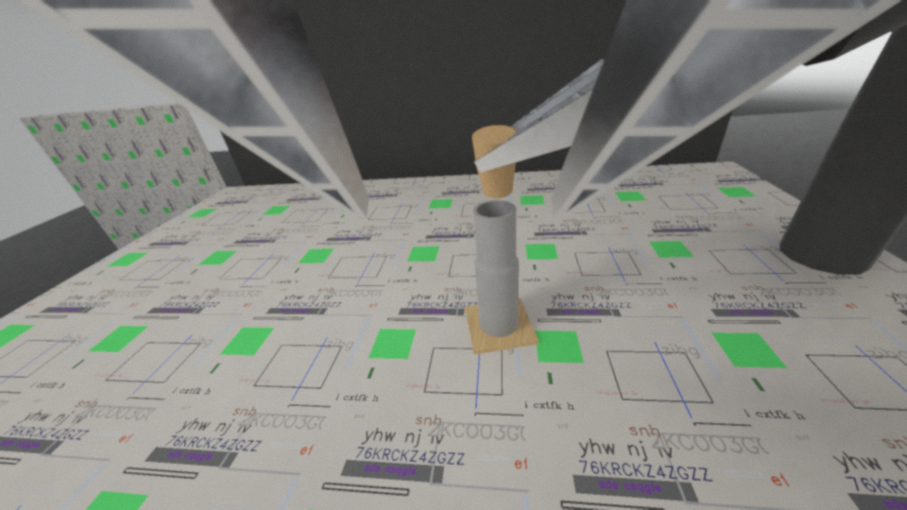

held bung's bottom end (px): (497, 190)
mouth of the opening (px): (494, 208)
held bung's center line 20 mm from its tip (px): (496, 167)
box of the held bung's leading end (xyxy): [483, 182, 512, 198]
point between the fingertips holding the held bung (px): (480, 159)
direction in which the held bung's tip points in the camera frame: [0.14, 0.73, 0.67]
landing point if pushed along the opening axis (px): (498, 210)
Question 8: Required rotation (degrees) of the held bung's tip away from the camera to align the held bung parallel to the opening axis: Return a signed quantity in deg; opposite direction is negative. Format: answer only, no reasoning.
-10
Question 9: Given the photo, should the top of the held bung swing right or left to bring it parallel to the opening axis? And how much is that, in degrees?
2 degrees right
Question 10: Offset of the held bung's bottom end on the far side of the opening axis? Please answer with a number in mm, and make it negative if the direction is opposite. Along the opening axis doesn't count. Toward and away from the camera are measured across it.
-2
